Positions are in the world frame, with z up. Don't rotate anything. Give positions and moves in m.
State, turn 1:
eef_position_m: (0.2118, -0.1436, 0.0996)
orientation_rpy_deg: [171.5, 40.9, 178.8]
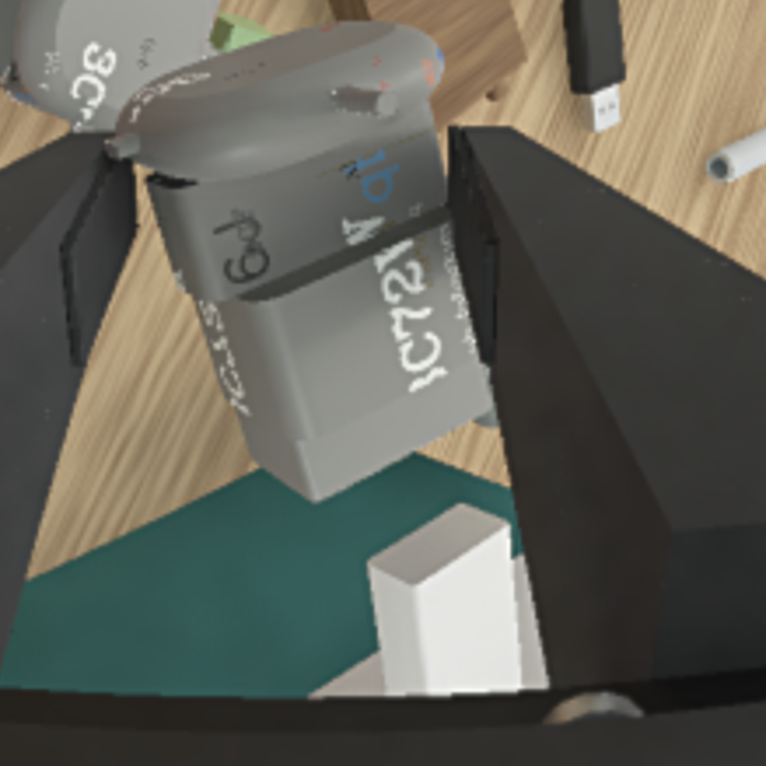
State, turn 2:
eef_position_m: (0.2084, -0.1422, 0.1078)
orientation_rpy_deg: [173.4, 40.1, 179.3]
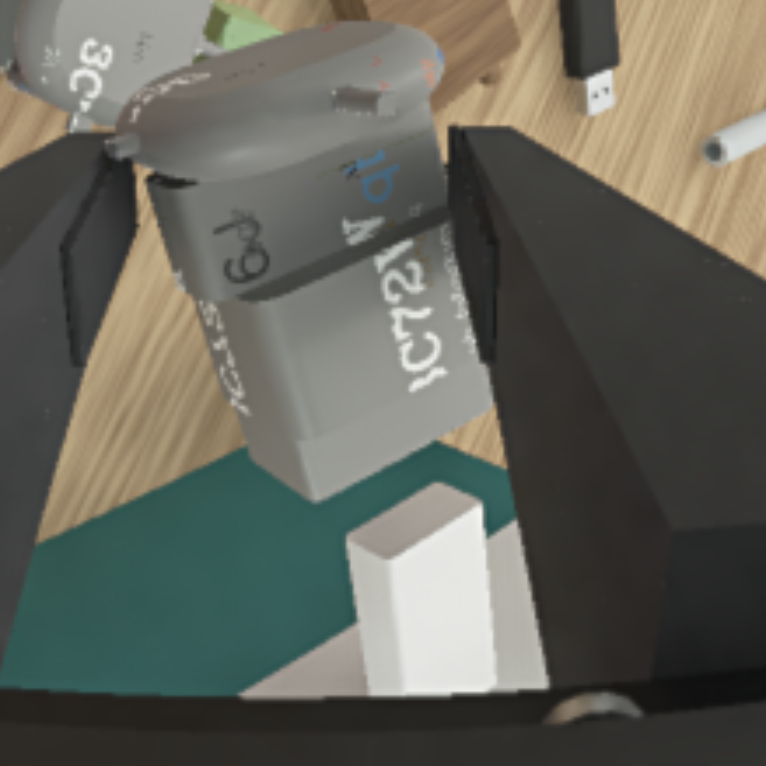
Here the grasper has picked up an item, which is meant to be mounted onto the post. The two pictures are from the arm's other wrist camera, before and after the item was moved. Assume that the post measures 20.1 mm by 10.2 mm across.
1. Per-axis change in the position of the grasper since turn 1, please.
(-0.0034, 0.0014, 0.0082)
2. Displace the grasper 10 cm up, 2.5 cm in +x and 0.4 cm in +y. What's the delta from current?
(0.0250, 0.0040, 0.1000)
